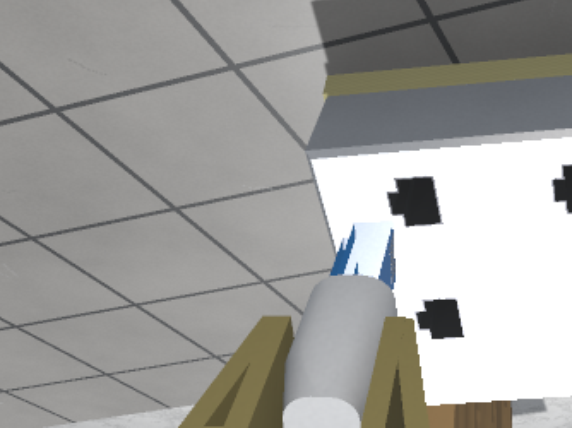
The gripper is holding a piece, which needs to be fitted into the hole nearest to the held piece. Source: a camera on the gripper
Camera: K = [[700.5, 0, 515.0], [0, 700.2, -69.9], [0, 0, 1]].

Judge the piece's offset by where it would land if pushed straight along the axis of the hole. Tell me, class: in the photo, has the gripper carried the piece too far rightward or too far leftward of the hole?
It has carried it too far leftward.
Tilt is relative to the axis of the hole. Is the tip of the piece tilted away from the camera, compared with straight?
Yes
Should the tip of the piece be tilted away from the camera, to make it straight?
No
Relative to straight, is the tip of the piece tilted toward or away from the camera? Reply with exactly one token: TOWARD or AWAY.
AWAY
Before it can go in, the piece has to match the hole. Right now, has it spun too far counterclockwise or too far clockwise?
clockwise
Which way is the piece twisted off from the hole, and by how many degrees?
Clockwise, 6°
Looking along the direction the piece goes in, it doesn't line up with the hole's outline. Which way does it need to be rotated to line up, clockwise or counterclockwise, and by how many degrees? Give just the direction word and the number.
counterclockwise 6
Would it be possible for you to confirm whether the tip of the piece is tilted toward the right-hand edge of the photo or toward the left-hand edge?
It is tilted toward the right-hand edge.
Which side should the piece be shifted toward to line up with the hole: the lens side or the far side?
the far side
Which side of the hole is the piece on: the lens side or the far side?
the lens side
